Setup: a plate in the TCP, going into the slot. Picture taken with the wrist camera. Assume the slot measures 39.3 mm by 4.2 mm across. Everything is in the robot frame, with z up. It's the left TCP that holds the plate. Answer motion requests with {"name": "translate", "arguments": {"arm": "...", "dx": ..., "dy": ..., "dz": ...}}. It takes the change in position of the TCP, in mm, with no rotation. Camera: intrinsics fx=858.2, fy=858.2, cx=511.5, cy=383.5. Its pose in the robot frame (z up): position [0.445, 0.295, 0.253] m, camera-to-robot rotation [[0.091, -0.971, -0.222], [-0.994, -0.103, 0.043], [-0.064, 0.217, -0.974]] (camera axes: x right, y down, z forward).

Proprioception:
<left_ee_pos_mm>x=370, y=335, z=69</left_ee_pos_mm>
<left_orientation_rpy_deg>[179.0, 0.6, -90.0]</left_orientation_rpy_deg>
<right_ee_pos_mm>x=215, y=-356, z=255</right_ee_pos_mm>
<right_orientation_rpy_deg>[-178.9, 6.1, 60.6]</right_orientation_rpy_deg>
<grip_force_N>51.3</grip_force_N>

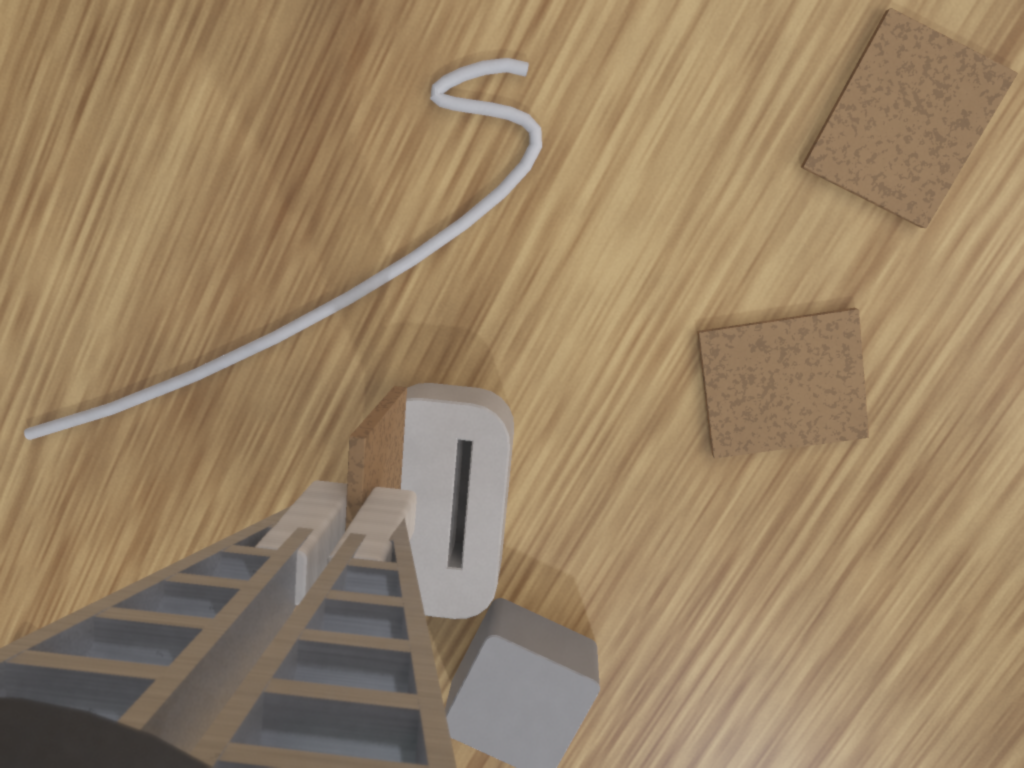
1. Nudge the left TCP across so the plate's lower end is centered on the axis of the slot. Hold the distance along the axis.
{"name": "translate", "arguments": {"arm": "left", "dx": -17, "dy": -17, "dz": 0}}
